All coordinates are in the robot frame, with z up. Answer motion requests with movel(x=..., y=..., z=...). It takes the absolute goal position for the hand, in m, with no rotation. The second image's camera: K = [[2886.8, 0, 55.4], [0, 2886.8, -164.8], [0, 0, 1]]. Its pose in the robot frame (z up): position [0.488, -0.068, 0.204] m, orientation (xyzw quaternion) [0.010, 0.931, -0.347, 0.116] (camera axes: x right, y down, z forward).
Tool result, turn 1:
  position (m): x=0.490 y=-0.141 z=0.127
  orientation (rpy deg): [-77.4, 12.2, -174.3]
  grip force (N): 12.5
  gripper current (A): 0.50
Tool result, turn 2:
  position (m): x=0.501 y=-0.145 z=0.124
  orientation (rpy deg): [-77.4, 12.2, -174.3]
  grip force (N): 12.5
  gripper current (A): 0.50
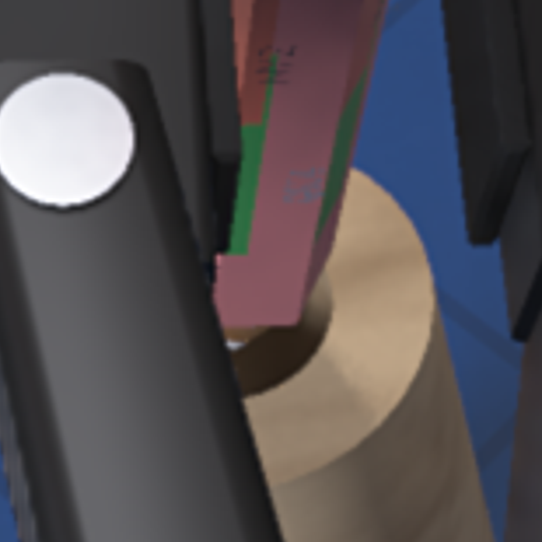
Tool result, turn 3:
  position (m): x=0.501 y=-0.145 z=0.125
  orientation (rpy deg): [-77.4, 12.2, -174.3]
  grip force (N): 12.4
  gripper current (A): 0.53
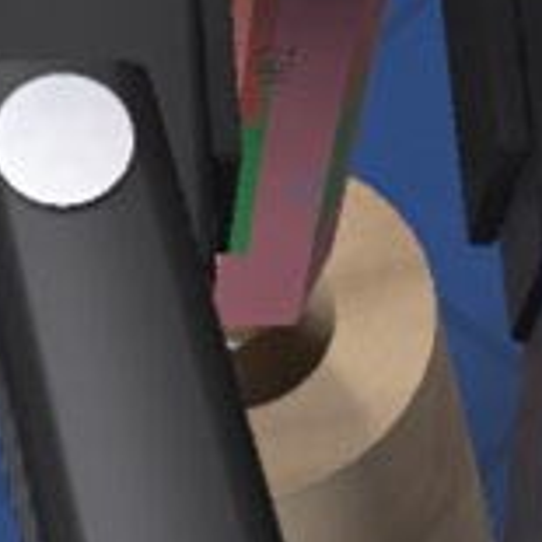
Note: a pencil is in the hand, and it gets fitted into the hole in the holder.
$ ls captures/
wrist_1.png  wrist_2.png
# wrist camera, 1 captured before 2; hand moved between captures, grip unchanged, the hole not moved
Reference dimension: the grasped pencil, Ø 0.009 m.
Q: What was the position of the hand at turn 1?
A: x=0.490 y=-0.141 z=0.127
